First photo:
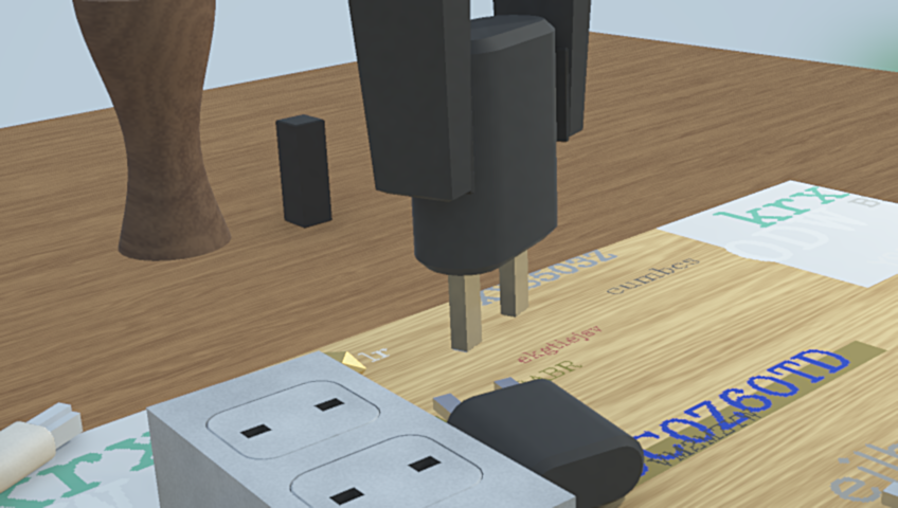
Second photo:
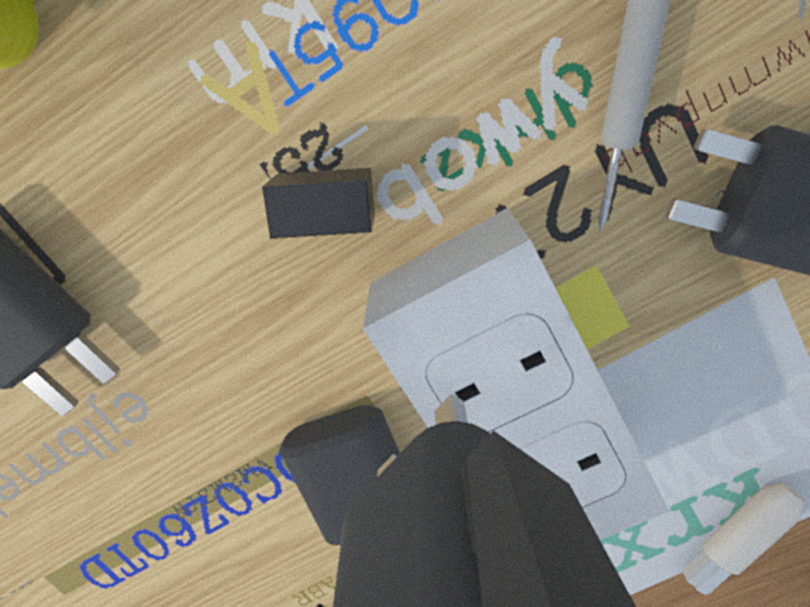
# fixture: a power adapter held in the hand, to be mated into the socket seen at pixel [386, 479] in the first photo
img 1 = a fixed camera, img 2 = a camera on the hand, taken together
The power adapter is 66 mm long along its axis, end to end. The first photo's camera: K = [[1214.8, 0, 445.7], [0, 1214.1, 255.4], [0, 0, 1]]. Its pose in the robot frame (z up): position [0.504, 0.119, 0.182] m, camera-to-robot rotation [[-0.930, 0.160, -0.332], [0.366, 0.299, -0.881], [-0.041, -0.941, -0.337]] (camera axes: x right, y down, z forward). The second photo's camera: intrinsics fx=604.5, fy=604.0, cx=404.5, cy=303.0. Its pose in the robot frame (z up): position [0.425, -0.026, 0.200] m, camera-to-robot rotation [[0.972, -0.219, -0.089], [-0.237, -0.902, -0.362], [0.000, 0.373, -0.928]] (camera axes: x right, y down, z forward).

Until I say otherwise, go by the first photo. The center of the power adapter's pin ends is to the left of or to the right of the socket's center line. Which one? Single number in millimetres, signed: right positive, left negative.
+25.4

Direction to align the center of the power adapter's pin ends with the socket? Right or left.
Left

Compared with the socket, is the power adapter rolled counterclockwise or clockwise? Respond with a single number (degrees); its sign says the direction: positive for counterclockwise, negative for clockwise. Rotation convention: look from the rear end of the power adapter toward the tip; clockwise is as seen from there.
+21.7

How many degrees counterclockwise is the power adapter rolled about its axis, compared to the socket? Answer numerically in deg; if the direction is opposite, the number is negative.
+21.7

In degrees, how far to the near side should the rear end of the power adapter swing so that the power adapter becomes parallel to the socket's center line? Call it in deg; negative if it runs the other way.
+1.0

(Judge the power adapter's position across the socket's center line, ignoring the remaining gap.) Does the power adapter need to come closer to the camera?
No.

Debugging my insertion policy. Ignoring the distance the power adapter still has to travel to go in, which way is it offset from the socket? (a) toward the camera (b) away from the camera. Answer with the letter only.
a
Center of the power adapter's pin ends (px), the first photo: (491, 329)
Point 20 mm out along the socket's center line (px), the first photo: (381, 402)
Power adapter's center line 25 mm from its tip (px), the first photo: (487, 221)
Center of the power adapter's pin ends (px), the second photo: (419, 436)
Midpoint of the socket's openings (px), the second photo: (499, 377)
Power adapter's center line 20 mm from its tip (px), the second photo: (422, 491)
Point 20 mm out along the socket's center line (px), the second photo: (510, 412)
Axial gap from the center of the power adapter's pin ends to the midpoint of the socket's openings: 37.3 mm
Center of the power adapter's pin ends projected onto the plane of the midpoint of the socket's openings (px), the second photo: (417, 364)
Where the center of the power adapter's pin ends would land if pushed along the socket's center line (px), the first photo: (496, 477)
